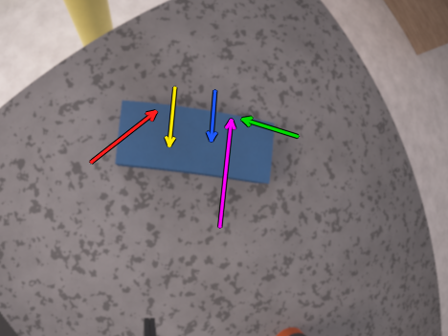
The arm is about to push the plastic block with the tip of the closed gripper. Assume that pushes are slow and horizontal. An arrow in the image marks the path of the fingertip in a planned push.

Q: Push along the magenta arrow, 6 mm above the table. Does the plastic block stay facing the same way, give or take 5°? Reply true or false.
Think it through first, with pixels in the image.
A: The push goes from (219, 226) to (231, 120).
In the image, it goes mostly up.
The center of mass is at (195, 142).
The push's line passes right of the center of mass.
Pushing up, right of the center of mass, turns it counterclockwise.
Answer: false
